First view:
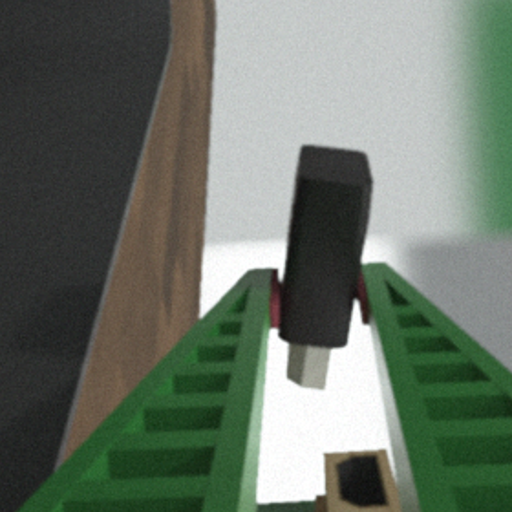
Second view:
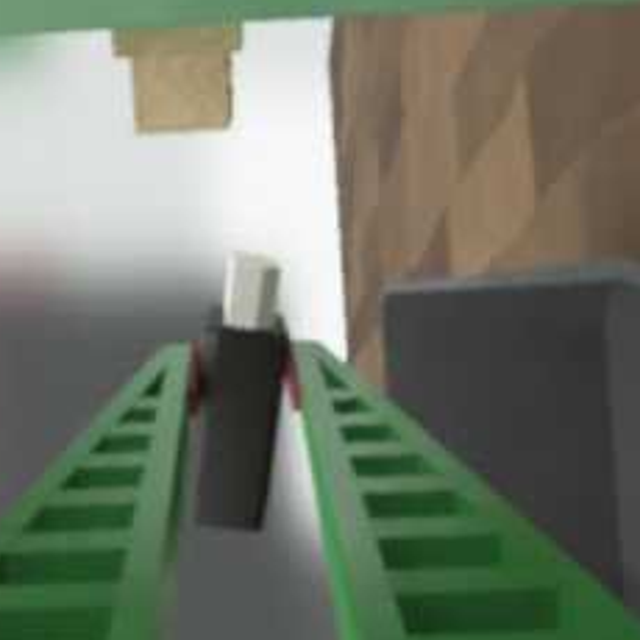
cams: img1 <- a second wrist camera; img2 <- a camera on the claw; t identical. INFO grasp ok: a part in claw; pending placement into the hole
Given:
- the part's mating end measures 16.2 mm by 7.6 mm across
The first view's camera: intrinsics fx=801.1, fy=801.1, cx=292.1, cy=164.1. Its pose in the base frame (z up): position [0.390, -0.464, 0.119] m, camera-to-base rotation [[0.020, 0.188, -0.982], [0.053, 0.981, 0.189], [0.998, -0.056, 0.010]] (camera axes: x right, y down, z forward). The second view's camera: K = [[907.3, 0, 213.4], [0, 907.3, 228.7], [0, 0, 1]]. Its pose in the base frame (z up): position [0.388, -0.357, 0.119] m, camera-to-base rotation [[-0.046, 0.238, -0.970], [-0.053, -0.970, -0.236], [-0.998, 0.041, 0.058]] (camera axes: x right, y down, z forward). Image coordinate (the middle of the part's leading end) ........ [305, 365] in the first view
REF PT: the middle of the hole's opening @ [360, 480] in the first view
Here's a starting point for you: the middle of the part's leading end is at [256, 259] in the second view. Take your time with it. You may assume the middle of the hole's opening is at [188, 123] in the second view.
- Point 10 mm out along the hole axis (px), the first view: [358, 433]
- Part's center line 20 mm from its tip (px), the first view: [319, 272]
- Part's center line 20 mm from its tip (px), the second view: [240, 379]

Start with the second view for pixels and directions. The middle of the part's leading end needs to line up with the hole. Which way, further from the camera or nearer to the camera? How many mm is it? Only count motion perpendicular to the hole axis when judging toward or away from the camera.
2.9 mm nearer

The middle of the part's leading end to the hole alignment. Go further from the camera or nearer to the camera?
Nearer
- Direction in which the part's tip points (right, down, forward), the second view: [0.13, -0.99, -0.11]
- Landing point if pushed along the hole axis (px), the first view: [311, 473]
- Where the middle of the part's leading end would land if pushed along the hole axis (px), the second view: [249, 118]

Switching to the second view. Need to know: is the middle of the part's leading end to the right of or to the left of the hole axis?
Right
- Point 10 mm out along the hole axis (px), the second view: [192, 187]

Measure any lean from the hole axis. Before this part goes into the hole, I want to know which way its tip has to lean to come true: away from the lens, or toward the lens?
Toward the lens

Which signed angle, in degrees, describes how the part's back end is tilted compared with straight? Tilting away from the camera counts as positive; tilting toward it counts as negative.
-8°
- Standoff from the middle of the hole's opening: 23.0 mm

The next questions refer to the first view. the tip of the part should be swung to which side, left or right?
right

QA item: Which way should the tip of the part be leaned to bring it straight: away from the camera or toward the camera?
The tip should be leaned 8° toward the camera.

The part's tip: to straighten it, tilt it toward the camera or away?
Toward, by 8°.

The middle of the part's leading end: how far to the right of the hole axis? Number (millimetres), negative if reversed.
-9.5

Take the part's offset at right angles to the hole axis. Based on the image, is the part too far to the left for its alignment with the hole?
Yes
